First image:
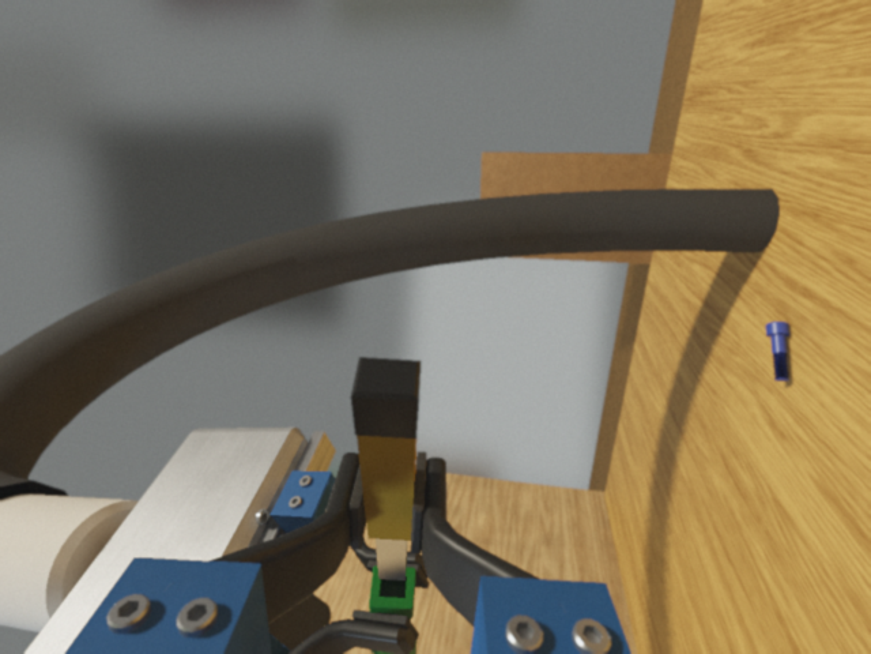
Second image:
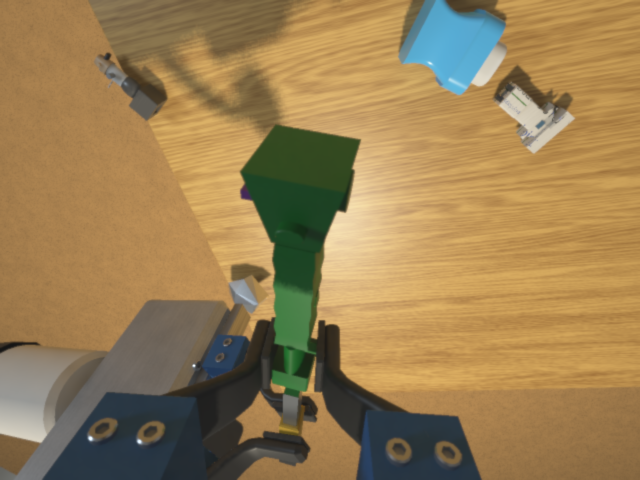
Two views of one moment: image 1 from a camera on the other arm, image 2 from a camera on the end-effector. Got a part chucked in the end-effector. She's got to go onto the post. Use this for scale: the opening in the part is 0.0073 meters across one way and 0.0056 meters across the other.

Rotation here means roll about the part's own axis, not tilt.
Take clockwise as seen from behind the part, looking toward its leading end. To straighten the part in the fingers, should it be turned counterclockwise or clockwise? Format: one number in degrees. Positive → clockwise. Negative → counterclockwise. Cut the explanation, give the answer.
-9.9

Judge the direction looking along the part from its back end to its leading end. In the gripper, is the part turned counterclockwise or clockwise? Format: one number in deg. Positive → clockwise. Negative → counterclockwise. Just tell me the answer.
9.9

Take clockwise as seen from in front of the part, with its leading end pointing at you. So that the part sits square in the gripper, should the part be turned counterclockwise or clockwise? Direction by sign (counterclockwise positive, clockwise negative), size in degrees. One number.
-9.9
